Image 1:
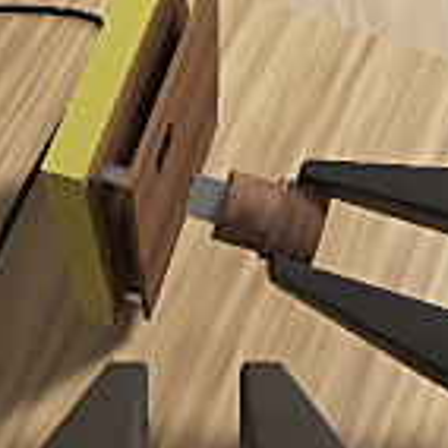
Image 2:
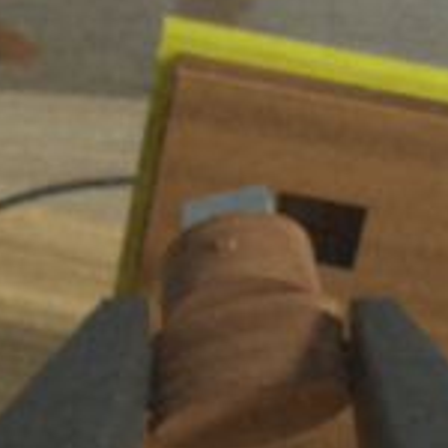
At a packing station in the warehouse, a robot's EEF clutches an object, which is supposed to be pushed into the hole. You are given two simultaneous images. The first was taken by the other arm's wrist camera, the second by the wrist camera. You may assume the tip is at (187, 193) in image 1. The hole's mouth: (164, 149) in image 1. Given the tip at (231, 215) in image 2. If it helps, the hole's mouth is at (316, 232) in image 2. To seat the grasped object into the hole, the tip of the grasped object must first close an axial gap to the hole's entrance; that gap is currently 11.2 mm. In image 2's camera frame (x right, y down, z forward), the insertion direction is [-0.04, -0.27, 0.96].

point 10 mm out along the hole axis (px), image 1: (198, 157)
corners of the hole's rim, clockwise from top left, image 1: (170, 120), (171, 139), (157, 177), (156, 159)
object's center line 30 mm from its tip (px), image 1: (292, 225)
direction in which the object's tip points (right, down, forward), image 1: [-0.95, -0.29, -0.08]
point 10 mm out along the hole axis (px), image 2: (323, 259)
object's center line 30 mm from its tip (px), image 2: (247, 367)
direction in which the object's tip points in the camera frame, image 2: [-0.07, -0.49, 0.87]
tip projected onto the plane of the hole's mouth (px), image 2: (229, 187)
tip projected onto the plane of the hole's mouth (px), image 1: (147, 183)

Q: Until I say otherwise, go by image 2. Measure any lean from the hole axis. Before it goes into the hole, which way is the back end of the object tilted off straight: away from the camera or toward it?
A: The back end is tilted 13.9° away from the camera.

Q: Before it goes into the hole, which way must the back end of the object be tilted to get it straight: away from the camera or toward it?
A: The back end must be tilted 13.9° toward the camera.

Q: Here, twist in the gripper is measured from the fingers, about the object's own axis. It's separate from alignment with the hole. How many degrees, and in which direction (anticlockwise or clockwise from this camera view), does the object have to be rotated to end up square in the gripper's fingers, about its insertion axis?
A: 13.3°, clockwise

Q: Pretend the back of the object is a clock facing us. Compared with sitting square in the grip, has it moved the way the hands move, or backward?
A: It has moved backward, 13.3°.

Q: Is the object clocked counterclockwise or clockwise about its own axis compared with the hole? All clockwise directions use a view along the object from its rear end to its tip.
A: counterclockwise

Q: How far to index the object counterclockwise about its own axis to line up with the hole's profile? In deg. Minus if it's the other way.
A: -25.7

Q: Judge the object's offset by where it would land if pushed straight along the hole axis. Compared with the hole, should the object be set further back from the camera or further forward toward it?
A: Further back
